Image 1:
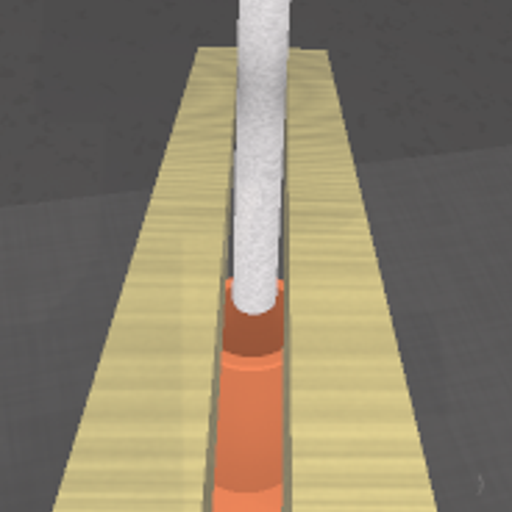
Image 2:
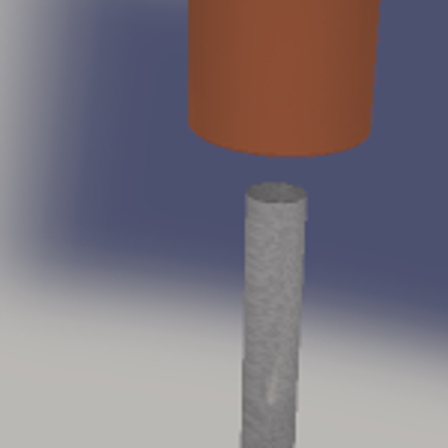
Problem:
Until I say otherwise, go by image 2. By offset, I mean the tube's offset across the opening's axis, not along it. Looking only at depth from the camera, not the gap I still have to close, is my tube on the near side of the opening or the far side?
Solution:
It's on the near side.
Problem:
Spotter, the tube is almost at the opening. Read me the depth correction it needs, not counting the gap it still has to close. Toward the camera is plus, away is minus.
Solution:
-2 mm
